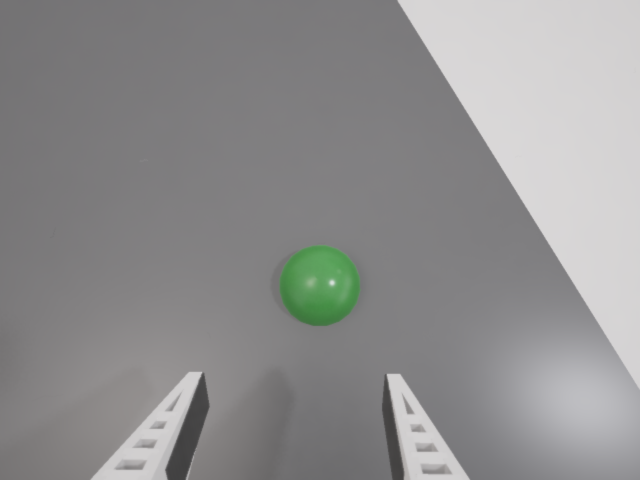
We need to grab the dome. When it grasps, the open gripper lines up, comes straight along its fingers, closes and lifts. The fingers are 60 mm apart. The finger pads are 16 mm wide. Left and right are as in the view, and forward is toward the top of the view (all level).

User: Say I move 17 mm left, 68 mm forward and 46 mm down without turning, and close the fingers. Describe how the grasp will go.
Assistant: A finger hits the dome on the way in.
